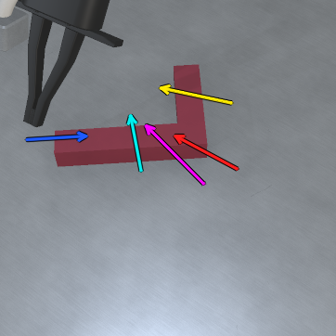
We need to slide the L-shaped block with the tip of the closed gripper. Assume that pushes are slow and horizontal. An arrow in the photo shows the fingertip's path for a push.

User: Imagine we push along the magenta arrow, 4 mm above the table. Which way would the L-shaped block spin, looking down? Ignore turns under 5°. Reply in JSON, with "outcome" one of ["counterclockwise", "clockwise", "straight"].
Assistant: {"outcome": "counterclockwise"}
